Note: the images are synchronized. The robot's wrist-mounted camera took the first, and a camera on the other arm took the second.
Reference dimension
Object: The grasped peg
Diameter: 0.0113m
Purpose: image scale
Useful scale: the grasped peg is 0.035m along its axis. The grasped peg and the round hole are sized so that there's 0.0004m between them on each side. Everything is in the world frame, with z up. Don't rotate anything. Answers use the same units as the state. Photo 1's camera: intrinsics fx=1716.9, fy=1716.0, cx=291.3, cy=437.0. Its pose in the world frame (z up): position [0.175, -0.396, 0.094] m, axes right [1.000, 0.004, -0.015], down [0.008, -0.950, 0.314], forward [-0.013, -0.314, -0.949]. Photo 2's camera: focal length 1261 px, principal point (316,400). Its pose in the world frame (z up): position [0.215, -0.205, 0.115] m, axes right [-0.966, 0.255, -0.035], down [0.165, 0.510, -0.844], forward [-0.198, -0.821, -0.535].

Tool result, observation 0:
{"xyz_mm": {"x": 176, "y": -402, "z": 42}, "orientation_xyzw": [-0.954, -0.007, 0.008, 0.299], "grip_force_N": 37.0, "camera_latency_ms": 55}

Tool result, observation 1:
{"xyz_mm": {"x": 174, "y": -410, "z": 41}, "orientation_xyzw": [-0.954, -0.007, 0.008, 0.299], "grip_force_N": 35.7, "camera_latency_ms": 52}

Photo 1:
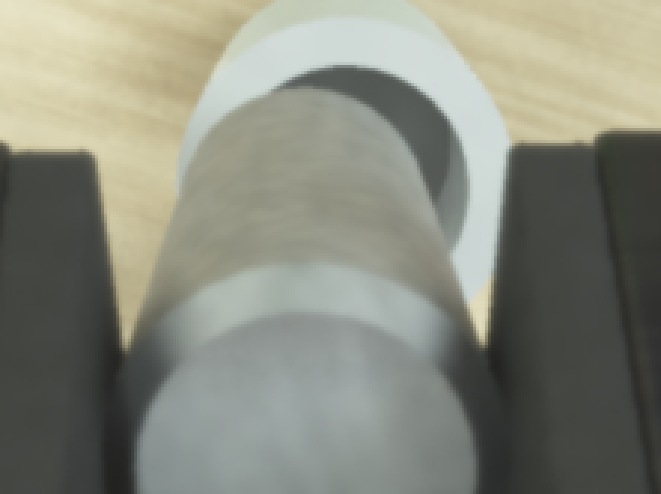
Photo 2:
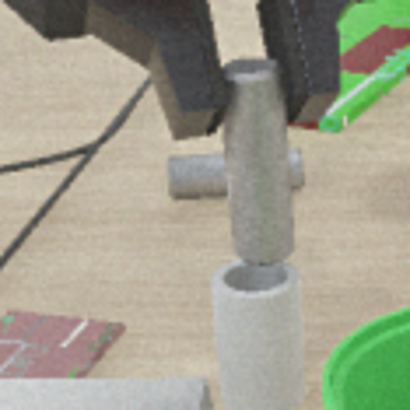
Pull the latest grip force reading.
35.7 N
